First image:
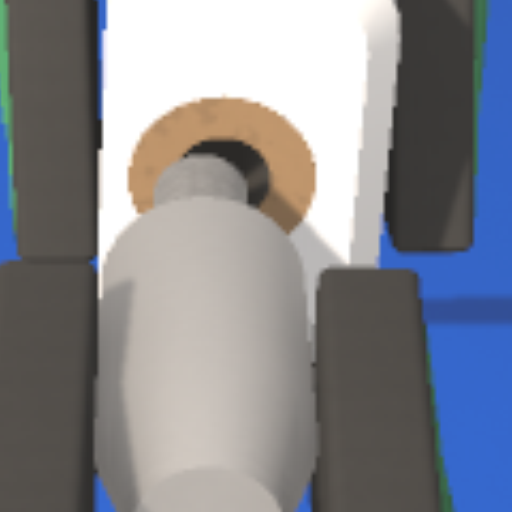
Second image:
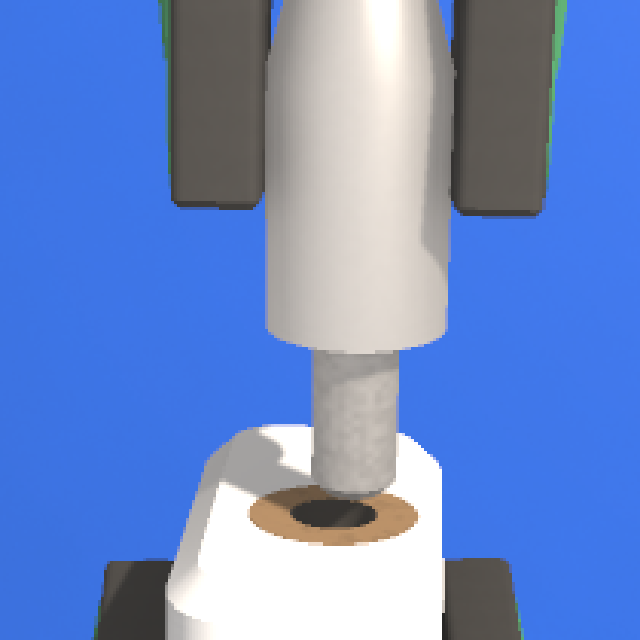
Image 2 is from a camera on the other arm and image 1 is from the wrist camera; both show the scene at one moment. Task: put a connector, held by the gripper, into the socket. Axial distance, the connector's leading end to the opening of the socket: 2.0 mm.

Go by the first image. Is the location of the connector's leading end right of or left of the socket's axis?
left

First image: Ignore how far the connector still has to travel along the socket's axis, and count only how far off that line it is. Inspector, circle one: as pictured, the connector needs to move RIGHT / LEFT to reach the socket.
Right

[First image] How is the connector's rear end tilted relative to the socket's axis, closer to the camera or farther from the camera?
closer
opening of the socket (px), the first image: (222, 179)
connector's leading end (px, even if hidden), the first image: (200, 189)
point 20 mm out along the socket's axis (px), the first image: (223, 372)
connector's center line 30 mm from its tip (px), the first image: (206, 485)
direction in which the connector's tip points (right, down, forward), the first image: [-0.05, -0.50, 0.86]
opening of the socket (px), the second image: (333, 514)
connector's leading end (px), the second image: (353, 488)
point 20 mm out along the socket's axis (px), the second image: (340, 210)
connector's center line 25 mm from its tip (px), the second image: (359, 99)
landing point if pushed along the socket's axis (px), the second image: (352, 517)
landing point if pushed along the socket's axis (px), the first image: (200, 172)

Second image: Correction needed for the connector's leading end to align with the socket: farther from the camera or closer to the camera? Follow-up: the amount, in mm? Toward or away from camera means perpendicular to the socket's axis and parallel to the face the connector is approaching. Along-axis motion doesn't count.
farther, 0.5 mm
